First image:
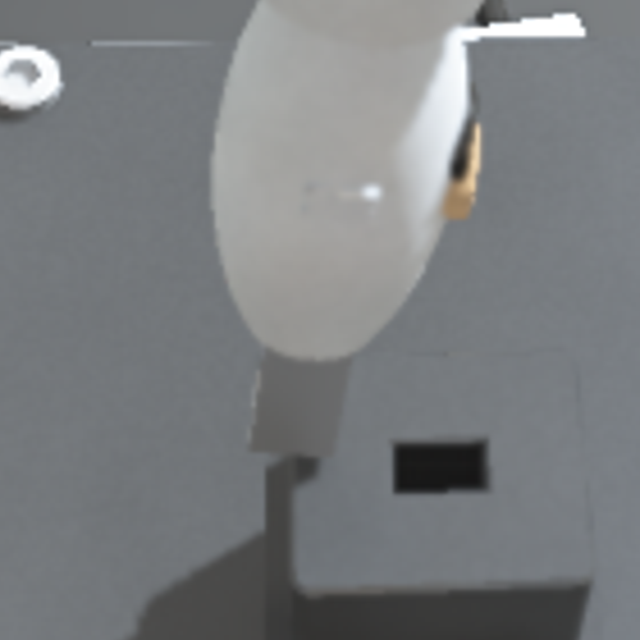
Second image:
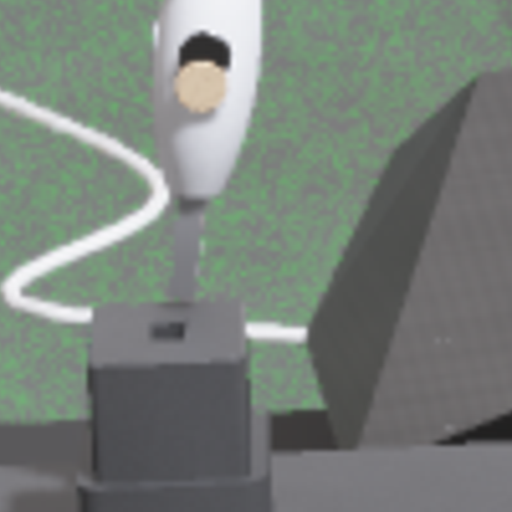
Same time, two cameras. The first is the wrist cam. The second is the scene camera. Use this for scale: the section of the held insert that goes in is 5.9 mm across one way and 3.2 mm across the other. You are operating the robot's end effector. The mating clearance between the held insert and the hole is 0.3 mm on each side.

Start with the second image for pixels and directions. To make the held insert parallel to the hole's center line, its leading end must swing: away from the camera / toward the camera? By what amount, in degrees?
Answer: toward, 6 deg
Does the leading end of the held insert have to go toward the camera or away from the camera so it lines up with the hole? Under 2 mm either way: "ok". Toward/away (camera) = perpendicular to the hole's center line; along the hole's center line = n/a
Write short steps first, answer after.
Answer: The second image: leading end at (183, 289), hole at (166, 330)
The first image: leading end at (292, 437), hole at (439, 466)
Let g be the gap along the axis, d the offset away from the second image's camera, and s the offset to the right in the second image
s ≈ 2.2 mm
In the second image it looks 4.8 mm out along the axis: 0.94 g + 0.33 d = 4.8
In the first image it looks -10.5 mm across the axis (right is positive): -0.99 d - 0.16 s = -10.5
Solving: g = 1.5 mm, d = 10.3 mm
Answer: toward
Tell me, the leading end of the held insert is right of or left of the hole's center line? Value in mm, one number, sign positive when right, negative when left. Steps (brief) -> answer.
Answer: Leading end at (183, 289), hole at (166, 330)
Gap along the axis ≈ 1.5 mm
Pushed straight in, it lands at (183, 301)
Its miss has a component of 18.7 px right
Scale that way ≈ 8.44 px/mm
Offset = 18.7 / 8.44 = 2.2 mm
Answer: 2.2
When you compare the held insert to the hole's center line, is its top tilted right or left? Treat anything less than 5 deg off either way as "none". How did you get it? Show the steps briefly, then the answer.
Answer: Leading end at (183, 289)
30 mm back along its center line: (206, 56)
If it were straight, that would be at (168, 46)
The difference has a component of 37.0 px right
At about 8.56 px/mm, that's 37.0 / 8.56 = 4.3 mm
Its top leans asin(4.3 / 30) = 8° that way, so its leading end points left
Answer: right
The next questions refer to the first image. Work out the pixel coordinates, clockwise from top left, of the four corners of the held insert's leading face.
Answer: (250, 415), (334, 421), (333, 458), (248, 453)
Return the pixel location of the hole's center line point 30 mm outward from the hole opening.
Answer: (459, 248)
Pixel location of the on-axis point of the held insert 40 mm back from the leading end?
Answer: (356, 39)
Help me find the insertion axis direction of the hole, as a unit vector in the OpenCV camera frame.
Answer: [-0.08, 0.57, 0.82]
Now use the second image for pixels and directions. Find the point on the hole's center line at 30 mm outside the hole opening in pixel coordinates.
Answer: (152, 85)
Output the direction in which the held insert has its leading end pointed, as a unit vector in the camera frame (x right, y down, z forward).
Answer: [-0.08, 0.87, 0.49]
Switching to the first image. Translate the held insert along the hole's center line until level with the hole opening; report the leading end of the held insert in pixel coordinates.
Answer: (292, 446)
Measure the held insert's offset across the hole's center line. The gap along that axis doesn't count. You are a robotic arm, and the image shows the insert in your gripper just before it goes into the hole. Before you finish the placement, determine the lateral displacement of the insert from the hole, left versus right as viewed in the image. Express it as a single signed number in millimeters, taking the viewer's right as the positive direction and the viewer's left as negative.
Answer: -10.4 mm
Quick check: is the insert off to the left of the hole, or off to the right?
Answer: It's off to the left.
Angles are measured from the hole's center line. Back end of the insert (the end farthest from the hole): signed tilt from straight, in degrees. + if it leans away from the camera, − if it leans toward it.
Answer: 9°
